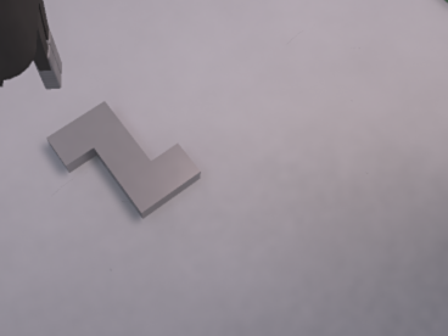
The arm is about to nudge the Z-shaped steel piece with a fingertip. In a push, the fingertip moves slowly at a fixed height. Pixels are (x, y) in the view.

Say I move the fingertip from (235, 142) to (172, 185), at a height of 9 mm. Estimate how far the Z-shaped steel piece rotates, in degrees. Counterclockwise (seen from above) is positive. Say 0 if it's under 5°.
-19
